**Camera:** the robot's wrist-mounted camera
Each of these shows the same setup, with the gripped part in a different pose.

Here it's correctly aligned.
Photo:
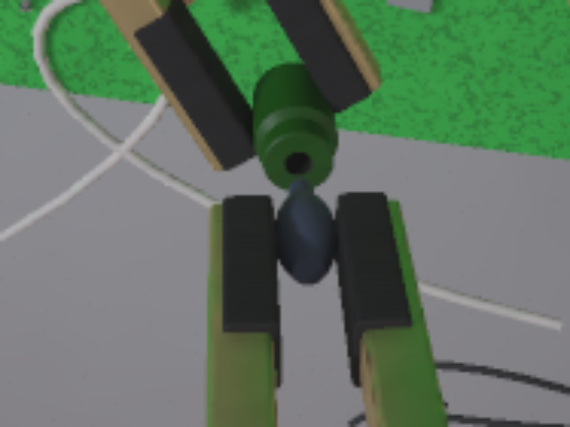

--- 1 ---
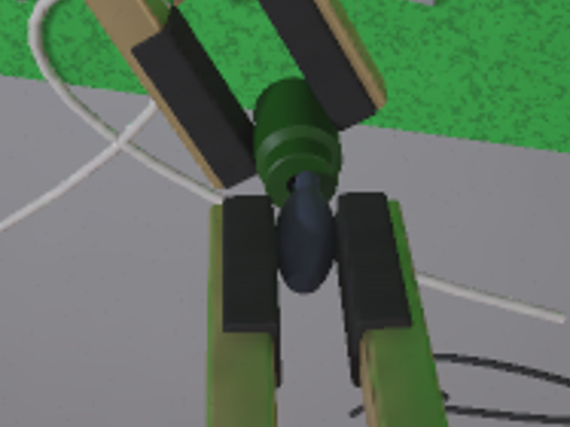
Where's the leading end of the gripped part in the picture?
[307, 179]

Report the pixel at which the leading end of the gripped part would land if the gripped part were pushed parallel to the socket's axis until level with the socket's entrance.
[307, 177]

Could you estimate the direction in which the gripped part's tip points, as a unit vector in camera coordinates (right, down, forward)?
[0.06, -0.76, 0.64]

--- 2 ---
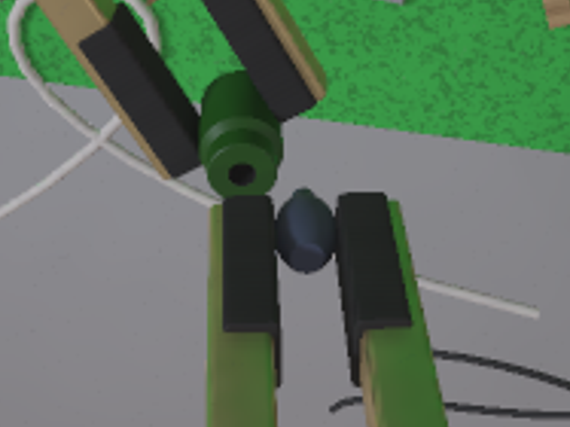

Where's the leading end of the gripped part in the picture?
[303, 198]

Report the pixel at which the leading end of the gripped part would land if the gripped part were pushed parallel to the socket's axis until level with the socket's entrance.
[300, 173]

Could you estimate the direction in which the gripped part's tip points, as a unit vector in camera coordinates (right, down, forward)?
[0.01, -0.45, 0.89]

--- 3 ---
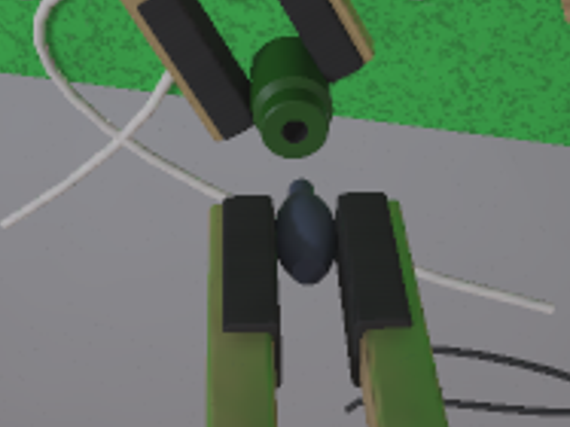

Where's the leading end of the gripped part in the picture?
[300, 188]

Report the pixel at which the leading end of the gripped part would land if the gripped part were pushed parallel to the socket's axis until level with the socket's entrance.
[294, 131]

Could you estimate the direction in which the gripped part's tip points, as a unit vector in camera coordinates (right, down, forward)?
[-0.03, -0.62, 0.79]

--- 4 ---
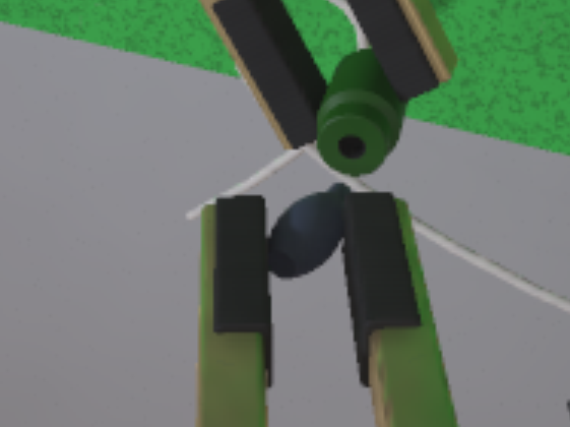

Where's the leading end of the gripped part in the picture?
[342, 193]

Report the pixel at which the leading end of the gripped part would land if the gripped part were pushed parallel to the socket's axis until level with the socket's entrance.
[352, 159]

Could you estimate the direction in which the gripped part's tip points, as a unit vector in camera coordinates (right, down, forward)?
[0.47, -0.53, 0.70]

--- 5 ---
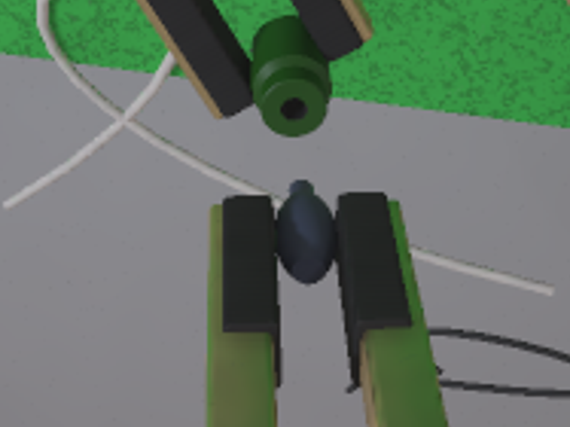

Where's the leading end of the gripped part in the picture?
[301, 189]

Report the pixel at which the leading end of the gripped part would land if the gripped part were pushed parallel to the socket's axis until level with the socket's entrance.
[294, 116]

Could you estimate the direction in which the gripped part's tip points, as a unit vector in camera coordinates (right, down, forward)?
[-0.02, -0.61, 0.79]

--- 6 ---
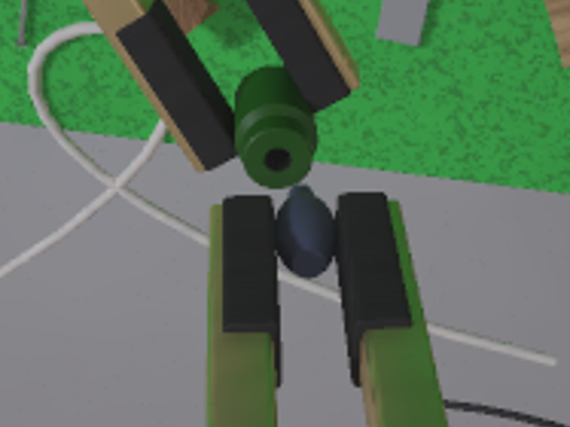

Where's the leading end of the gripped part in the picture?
[300, 194]

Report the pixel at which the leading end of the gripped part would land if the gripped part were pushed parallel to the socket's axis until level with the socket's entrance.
[297, 165]

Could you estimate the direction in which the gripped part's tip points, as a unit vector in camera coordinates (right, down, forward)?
[-0.03, -0.52, 0.85]

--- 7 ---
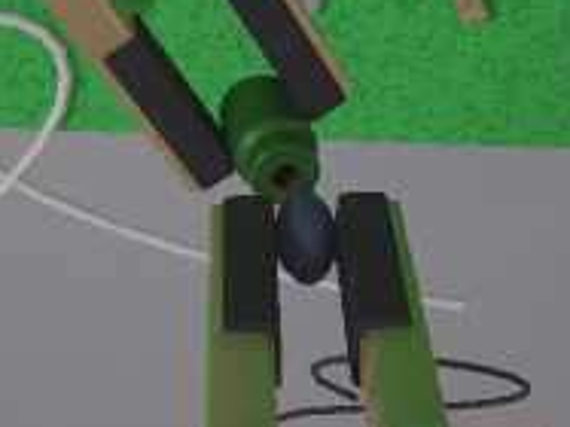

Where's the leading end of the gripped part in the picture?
[300, 188]

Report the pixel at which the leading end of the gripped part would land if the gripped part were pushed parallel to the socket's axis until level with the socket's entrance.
[294, 173]

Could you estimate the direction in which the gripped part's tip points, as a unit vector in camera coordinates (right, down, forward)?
[-0.03, -0.62, 0.79]
